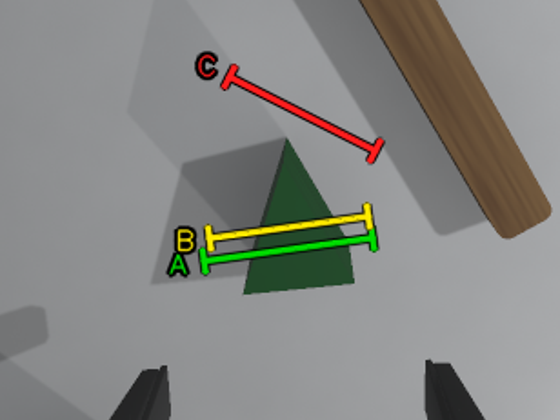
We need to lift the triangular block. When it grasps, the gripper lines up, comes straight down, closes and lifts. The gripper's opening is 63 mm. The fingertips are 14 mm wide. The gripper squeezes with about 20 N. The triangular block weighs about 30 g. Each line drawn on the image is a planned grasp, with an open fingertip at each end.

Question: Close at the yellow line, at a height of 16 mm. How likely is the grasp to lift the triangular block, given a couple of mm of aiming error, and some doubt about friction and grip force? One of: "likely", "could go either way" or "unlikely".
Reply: likely
